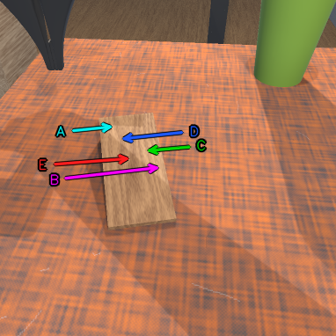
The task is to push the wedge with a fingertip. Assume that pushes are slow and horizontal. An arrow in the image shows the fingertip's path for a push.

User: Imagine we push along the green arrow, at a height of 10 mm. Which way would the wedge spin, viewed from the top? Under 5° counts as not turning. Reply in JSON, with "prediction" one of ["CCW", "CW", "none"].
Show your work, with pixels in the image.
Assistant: The push goes from [188, 147] to [149, 150].
In the image, it goes mostly left.
The center of mass is at [131, 156].
The push's line passes through the center of mass.
Pushing left, through the center of mass, slides it with almost no turn.
Answer: {"prediction": "none"}
